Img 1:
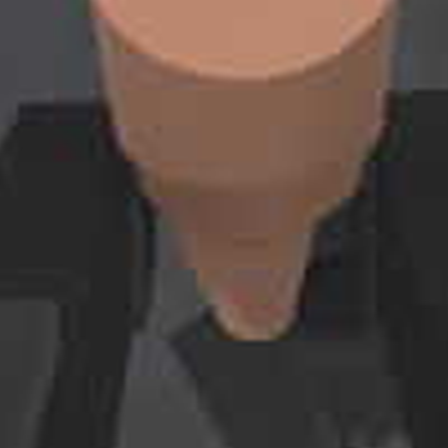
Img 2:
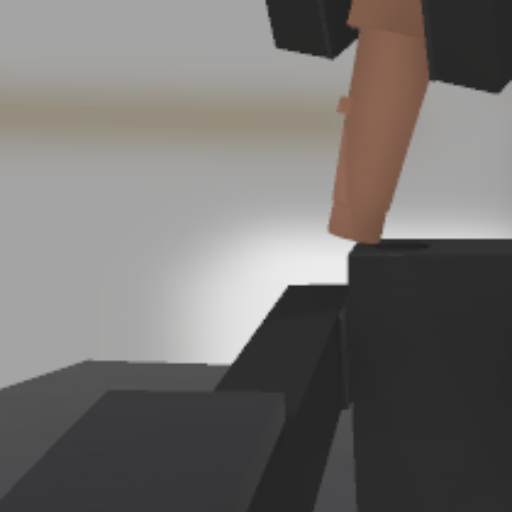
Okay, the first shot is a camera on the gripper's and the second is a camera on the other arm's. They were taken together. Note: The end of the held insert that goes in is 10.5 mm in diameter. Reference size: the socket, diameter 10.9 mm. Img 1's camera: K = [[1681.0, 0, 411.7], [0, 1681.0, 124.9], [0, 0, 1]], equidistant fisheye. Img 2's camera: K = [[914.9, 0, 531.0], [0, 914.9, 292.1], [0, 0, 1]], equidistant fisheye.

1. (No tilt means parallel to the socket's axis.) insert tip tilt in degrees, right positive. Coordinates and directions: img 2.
-13
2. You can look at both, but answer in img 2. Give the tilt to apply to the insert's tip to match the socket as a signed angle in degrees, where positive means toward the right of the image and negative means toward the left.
+13°
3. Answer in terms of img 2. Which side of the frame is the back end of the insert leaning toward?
Right
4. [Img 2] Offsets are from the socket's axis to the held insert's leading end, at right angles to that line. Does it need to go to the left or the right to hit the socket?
right
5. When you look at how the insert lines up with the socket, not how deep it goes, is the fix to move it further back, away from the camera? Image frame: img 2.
No
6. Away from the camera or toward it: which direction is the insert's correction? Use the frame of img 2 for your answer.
Toward the camera.
